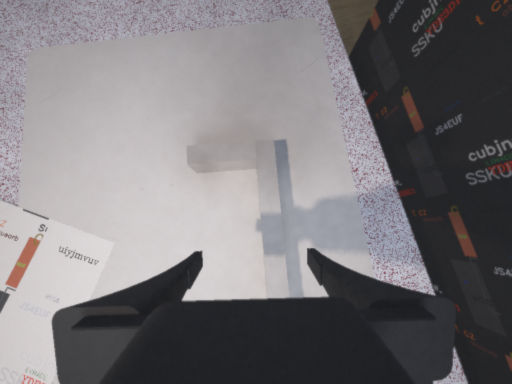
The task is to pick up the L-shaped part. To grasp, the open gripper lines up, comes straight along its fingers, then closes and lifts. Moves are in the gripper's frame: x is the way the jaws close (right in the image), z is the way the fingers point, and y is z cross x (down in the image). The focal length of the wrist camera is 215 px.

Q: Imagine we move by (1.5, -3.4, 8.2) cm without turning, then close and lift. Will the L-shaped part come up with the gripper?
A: Yes.

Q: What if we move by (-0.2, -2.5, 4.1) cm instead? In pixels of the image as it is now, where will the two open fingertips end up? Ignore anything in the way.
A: (210, 211) and (292, 209)

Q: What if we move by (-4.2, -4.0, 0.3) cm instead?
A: (139, 201) and (243, 198)
